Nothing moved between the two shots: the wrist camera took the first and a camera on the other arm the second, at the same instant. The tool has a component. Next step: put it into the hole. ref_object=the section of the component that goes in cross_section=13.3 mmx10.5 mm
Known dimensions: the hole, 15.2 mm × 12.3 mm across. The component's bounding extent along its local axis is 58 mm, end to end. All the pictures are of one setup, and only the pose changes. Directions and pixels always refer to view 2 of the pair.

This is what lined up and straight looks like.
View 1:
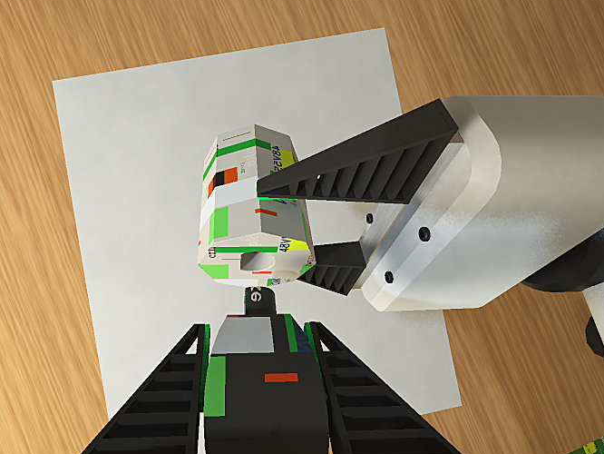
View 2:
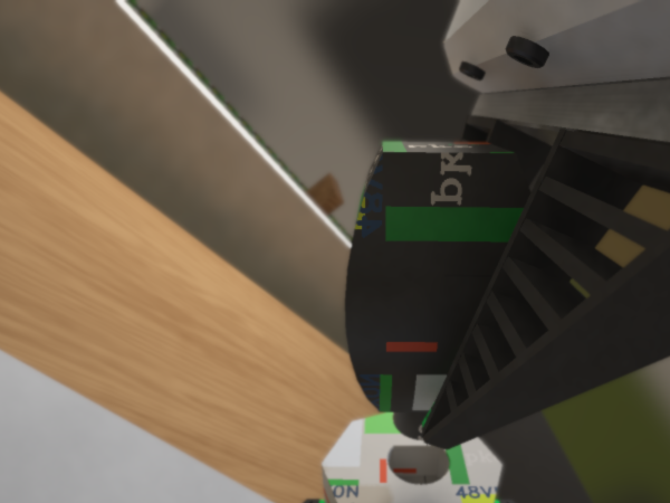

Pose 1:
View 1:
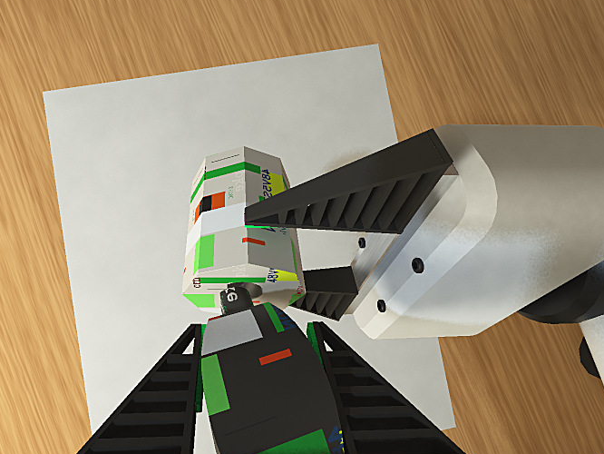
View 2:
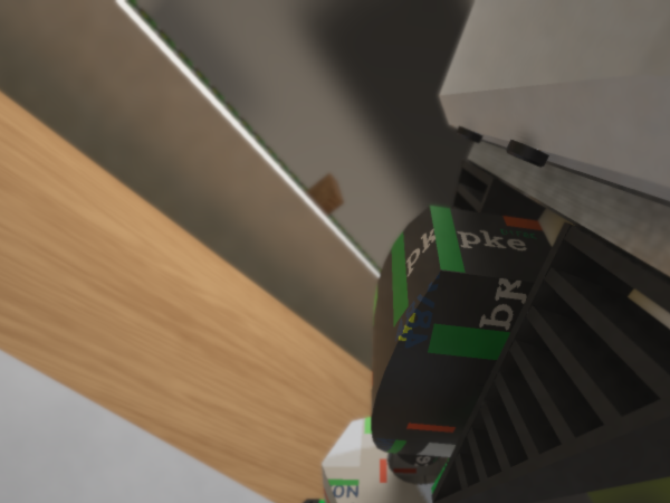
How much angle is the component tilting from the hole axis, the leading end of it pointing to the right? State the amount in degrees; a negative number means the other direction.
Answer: -10
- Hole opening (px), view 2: (418, 459)
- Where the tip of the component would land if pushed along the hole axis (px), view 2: (416, 449)
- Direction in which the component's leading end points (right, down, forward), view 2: [-0.15, 0.70, 0.70]
